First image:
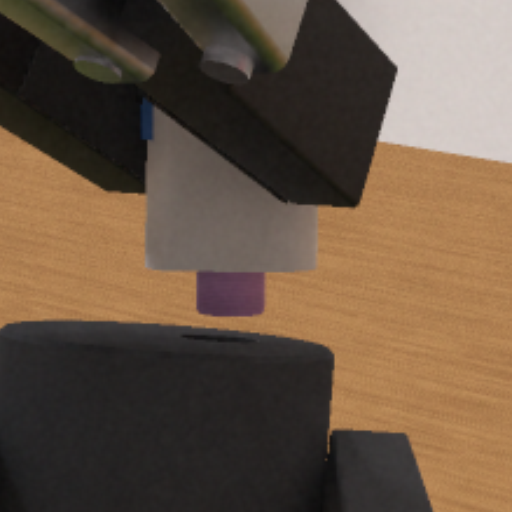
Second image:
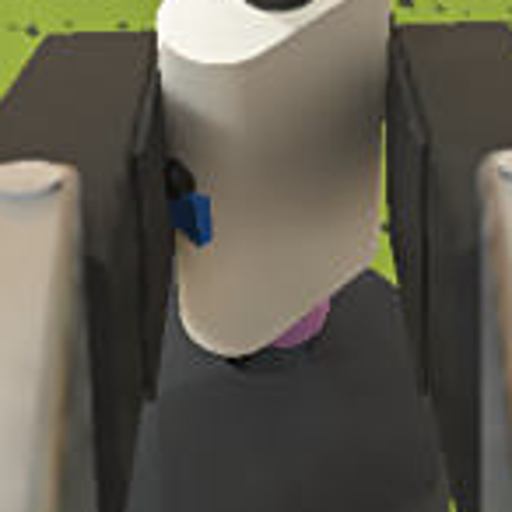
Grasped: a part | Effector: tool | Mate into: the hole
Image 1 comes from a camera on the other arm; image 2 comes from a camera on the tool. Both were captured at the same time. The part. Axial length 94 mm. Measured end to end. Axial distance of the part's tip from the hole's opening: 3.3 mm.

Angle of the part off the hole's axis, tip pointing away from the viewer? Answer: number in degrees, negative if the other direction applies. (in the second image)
6
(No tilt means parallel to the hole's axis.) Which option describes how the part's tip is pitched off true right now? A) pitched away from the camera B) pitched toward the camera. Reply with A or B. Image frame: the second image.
A
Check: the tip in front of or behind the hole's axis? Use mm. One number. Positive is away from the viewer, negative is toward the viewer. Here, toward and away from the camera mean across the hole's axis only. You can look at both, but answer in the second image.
-0.3
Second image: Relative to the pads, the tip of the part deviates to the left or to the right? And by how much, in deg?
1° left
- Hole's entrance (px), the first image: (218,338)
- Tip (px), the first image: (230,311)
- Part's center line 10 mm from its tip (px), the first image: (232,227)
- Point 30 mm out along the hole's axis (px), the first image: (240,88)
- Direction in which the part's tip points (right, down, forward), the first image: [-0.02, 1.00, -0.01]
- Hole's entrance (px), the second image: (264,333)
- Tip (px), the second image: (282,310)
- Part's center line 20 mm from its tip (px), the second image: (280,162)
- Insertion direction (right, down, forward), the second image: [0.02, 0.85, 0.53]
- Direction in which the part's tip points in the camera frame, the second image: [0.01, 0.78, 0.62]
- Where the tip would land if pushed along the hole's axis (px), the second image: (283,335)
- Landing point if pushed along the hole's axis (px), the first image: (228,339)
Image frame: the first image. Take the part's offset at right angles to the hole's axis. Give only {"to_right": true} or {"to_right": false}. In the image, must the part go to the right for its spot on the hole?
{"to_right": false}
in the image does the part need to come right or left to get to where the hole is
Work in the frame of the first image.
left
